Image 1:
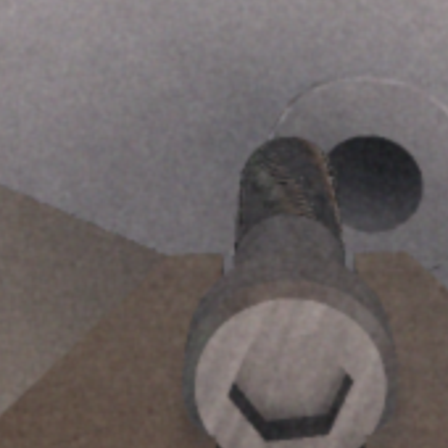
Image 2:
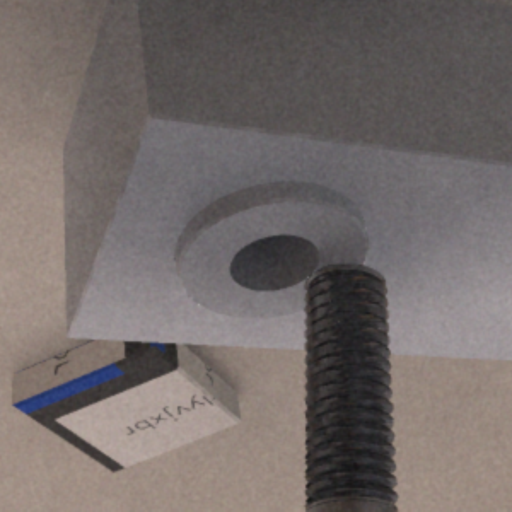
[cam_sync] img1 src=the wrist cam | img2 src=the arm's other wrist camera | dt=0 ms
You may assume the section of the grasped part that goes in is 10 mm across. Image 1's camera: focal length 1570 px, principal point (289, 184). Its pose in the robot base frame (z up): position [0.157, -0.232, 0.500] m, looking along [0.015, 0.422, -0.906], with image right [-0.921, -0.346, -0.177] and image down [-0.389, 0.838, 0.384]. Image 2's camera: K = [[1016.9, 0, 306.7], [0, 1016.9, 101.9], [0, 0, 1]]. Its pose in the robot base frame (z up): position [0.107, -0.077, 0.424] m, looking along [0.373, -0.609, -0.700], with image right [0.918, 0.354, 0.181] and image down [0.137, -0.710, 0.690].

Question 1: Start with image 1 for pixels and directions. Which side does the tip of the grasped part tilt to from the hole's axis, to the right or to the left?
Left
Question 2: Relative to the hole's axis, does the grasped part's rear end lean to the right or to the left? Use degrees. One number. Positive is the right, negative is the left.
7.5
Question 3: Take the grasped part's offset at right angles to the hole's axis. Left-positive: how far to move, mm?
-8 mm
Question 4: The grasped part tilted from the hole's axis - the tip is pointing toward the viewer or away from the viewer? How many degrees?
9.8 degrees away
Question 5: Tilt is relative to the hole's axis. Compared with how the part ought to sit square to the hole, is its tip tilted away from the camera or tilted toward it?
Away from the camera
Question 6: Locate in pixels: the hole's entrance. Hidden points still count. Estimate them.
(370, 184)
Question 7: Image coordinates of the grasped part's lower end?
(288, 181)
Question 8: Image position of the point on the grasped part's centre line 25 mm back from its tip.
(289, 261)
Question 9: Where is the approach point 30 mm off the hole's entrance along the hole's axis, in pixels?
(325, 317)
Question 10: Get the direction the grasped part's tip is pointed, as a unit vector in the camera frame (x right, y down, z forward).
[0.00, -0.28, 0.96]
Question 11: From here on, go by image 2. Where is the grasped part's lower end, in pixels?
(345, 282)
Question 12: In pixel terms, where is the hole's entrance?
(275, 263)
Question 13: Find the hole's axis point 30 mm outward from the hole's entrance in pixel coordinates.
(322, 504)
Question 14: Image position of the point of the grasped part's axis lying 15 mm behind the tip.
(348, 402)
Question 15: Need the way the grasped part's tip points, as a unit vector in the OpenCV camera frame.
[0.00, -0.78, 0.63]
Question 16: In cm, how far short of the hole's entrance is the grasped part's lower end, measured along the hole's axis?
0.3 cm
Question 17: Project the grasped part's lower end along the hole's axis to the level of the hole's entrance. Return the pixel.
(340, 260)
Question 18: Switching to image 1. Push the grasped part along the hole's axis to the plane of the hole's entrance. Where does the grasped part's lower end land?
(294, 169)
